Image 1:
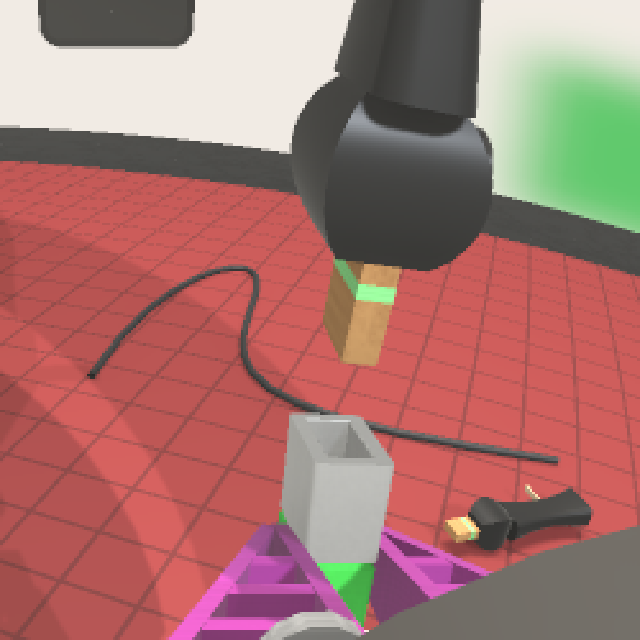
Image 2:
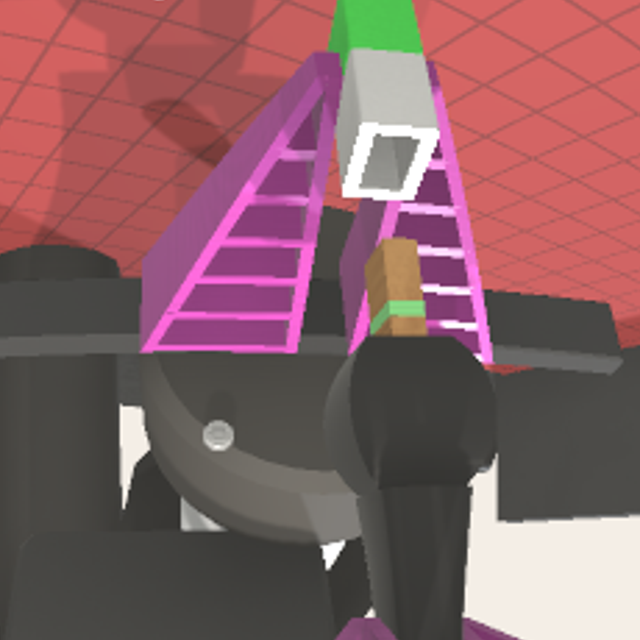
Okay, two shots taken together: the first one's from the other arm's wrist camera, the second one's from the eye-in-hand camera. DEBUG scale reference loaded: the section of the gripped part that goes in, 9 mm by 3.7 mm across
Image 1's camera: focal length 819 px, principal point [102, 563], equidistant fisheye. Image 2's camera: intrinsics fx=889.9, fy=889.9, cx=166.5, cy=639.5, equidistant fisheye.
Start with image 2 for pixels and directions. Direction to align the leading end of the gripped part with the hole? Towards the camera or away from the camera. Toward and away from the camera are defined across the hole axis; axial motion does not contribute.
towards

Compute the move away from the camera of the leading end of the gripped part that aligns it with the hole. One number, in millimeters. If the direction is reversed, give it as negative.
-1.3

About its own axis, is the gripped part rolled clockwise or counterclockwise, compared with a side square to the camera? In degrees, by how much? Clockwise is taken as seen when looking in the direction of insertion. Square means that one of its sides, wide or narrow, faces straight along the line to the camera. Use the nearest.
clockwise, 16°

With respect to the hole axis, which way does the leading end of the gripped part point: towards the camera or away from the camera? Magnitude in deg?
towards, 12°

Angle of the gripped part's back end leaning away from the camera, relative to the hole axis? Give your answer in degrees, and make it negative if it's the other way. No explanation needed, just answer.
+12
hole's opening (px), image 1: [339, 437]
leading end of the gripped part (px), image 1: [348, 343]
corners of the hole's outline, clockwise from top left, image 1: [307, 419], [349, 420], [374, 457], [329, 456]
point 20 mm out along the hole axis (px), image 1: [360, 255]
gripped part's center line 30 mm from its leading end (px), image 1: [407, 52]
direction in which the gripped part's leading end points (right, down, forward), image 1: [-0.05, 0.73, 0.68]
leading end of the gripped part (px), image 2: [389, 252]
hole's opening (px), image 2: [388, 164]
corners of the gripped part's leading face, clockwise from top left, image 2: [382, 238], [414, 238], [395, 265], [365, 264]
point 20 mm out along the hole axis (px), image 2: [408, 317]
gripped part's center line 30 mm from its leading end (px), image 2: [412, 527]
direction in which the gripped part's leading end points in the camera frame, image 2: [-0.06, -1.00, -0.08]
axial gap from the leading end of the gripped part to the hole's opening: 11.1 mm
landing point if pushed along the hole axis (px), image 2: [378, 171]
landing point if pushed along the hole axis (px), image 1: [336, 443]

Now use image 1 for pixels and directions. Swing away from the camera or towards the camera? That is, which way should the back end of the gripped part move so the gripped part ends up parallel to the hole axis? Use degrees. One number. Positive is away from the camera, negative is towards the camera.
+10

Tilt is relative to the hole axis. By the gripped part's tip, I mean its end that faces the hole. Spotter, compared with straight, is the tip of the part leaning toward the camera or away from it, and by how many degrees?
Away from the camera, 10°
